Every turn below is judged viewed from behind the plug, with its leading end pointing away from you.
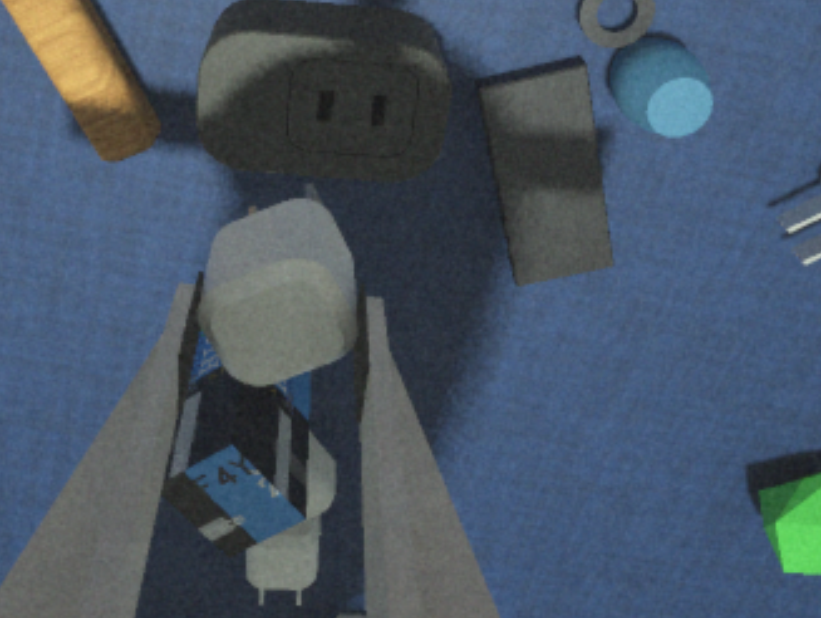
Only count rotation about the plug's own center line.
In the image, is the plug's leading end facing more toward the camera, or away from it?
away

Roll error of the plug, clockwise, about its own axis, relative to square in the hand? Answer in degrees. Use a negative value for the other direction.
-29.1
